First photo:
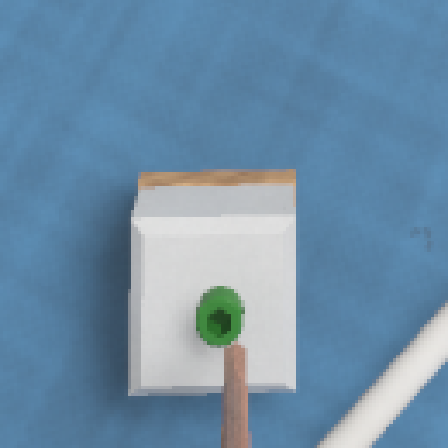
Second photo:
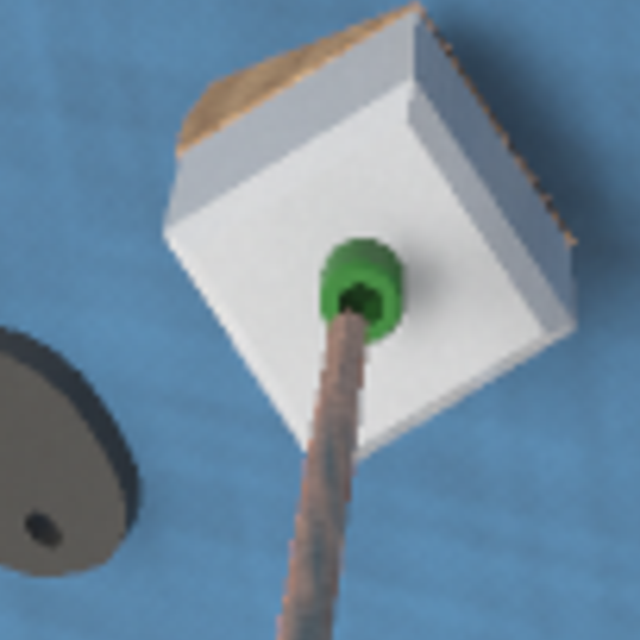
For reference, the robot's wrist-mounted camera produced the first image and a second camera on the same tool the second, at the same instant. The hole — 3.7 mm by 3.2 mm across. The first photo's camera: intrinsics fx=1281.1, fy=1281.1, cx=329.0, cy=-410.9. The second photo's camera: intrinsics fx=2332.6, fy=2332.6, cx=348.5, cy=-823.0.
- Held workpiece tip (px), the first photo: [235, 354]
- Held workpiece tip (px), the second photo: [348, 330]
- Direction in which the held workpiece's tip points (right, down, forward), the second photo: [0.08, -0.04, 1.00]
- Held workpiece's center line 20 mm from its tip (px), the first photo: [235, 431]
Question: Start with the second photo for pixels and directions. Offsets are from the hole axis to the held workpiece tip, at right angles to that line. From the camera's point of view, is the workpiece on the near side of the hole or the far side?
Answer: The near side.
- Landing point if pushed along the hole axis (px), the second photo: [353, 275]
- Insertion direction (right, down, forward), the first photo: [-0.05, 0.14, 0.99]
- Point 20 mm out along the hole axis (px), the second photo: [349, 472]
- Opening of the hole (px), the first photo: [219, 323]
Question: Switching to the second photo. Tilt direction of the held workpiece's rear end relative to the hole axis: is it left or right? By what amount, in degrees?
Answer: Left, 1.9°
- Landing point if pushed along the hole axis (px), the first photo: [236, 328]
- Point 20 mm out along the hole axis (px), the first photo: [214, 398]
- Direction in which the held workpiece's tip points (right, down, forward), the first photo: [-0.07, 0.16, 0.98]
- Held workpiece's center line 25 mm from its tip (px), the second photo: [316, 560]
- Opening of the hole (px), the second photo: [361, 305]
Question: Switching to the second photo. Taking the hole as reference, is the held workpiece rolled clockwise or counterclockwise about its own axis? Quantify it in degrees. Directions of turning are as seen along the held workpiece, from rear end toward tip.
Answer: Hard to tell from this view: somewhere between 27.0° clockwise and 8.0° counterclockwise. I'd look again from closer, or from another side.
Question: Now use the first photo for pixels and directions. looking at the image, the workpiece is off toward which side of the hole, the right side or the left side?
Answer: the right side
